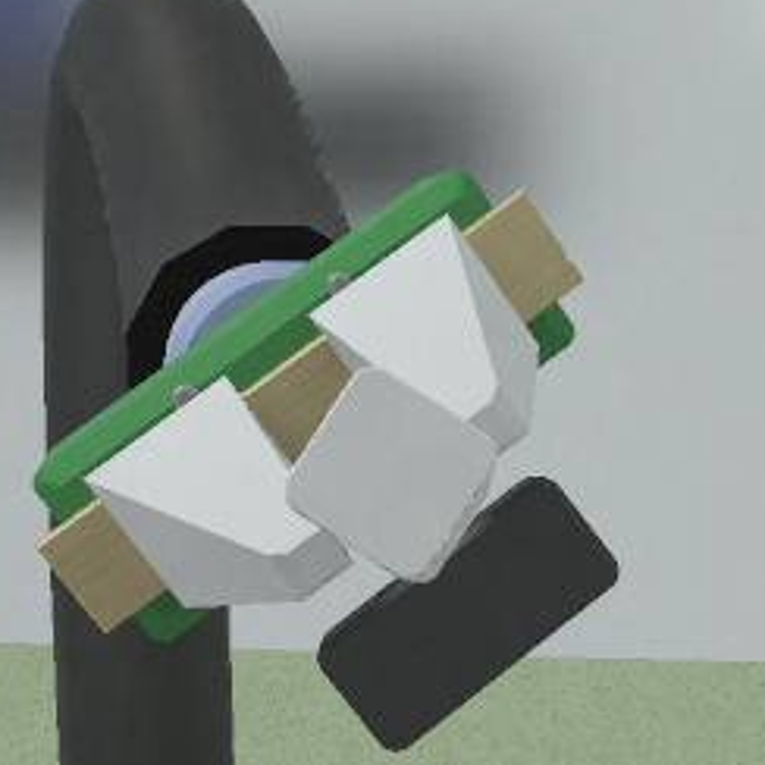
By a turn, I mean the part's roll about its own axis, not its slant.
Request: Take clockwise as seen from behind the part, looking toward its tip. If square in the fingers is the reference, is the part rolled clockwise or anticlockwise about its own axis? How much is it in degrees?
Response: Clockwise, 21 degrees
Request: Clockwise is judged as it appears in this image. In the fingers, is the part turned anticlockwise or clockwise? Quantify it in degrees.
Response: Anticlockwise, 21 degrees
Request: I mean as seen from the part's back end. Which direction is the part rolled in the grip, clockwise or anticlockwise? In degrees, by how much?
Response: Clockwise, 21 degrees
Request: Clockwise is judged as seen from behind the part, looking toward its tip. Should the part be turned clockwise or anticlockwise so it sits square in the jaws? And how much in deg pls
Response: Anticlockwise, 21 degrees
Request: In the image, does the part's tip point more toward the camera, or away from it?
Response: Toward
